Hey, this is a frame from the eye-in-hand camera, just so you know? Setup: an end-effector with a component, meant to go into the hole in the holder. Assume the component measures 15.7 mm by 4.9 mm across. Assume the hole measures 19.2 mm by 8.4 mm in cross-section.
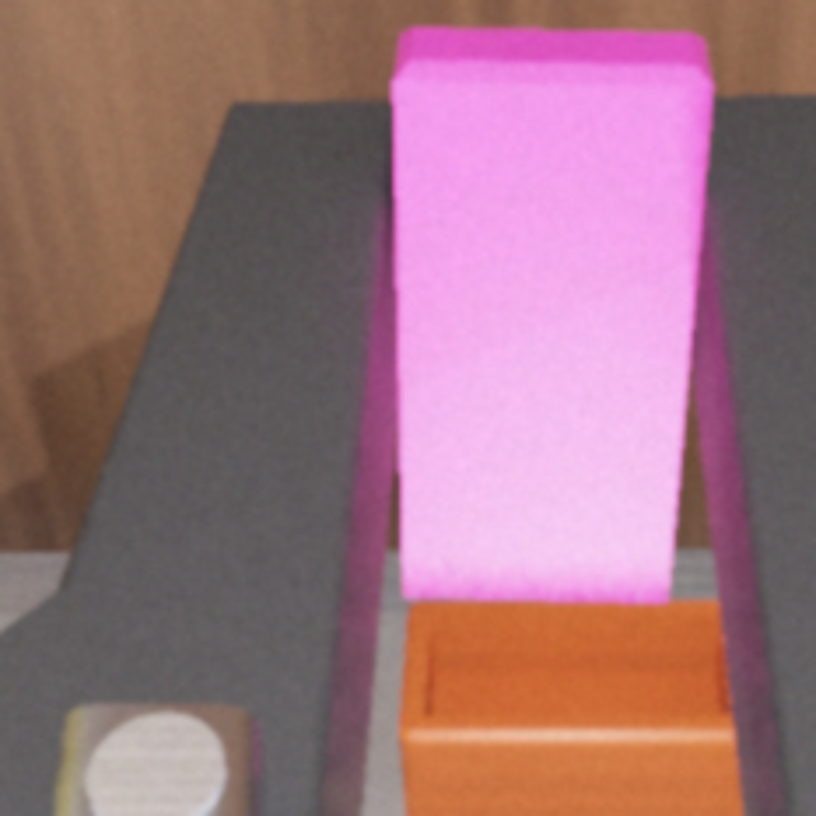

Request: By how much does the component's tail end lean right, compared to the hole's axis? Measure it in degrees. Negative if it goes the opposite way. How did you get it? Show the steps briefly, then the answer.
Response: Tip at [534, 578]
30 mm back along its center line: [548, 164]
If it were straight, that would be at [527, 165]
The difference has a component of 21.5 px right
At about 19.14 px/mm, that's 21.5 / 19.14 = 1.1 mm
Its tail end leans asin(1.1 / 30) = 2° that way, so its tip points left
=> 2
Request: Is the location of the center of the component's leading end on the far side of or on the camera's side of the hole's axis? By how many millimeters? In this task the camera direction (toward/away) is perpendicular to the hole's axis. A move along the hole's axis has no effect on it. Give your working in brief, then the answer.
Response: Tip at [534, 578], hole at [575, 663]
Gap along the axis ≈ 9.5 mm
Pushed straight in, it lands at [536, 685]
Its miss has a component of 22.6 px towards the camera
Scale that way ≈ 12.2 px/mm
Offset = 22.6 / 12.2 = 1.9 mm
=> Camera's side, 1.9 mm
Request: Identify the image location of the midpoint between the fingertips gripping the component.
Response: [544, 198]
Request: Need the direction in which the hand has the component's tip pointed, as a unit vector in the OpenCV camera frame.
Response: [-0.01, 0.85, 0.52]
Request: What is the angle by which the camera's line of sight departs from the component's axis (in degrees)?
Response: 44°
